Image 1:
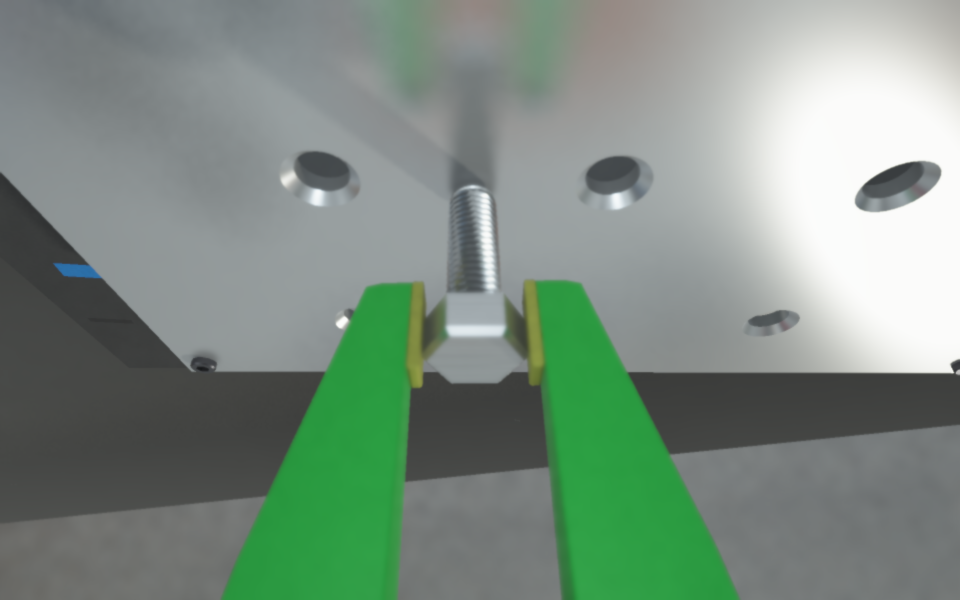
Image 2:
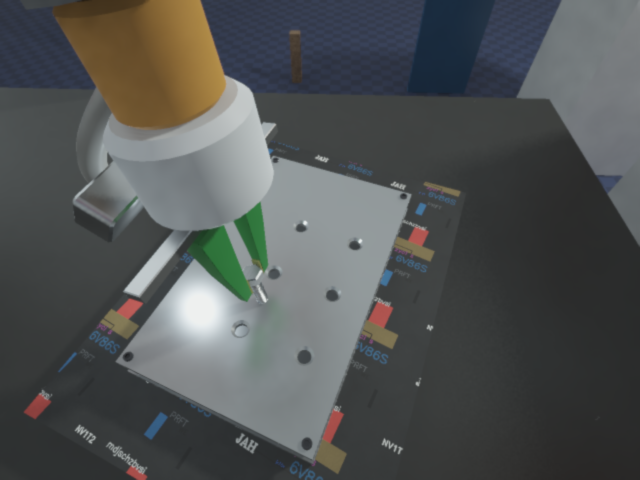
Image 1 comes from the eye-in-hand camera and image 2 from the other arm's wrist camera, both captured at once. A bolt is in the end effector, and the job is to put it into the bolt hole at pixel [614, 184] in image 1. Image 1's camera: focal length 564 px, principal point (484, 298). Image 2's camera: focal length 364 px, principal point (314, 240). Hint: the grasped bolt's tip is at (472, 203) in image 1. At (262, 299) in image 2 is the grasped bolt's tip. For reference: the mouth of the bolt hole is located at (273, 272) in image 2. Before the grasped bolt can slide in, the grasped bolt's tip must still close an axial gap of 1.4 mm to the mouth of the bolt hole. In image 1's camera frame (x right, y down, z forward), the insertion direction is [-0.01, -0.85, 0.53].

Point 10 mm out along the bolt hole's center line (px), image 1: (622, 232)
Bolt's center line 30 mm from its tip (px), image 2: (251, 273)
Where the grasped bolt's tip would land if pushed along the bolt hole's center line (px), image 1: (472, 196)
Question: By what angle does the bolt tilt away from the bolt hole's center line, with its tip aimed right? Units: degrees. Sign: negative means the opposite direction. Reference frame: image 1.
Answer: -2
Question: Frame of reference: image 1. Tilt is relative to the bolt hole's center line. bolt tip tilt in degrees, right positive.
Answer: -2
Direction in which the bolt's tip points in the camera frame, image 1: [-0.03, -0.76, 0.65]
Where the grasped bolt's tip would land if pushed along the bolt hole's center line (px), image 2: (263, 300)
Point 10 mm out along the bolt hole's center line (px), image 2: (272, 264)
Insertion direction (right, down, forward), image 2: [0.01, 0.61, 0.79]
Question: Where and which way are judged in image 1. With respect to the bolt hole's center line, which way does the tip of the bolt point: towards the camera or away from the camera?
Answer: Away
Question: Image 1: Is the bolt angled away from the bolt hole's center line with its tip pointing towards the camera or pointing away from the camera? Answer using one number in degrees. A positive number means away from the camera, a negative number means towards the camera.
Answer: 8
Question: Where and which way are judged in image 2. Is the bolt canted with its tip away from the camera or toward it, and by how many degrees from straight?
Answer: Tip toward the camera, 5°
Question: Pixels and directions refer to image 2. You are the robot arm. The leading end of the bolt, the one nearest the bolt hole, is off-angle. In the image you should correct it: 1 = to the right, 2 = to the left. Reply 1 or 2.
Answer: 2
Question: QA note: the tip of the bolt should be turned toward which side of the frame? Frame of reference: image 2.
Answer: Left
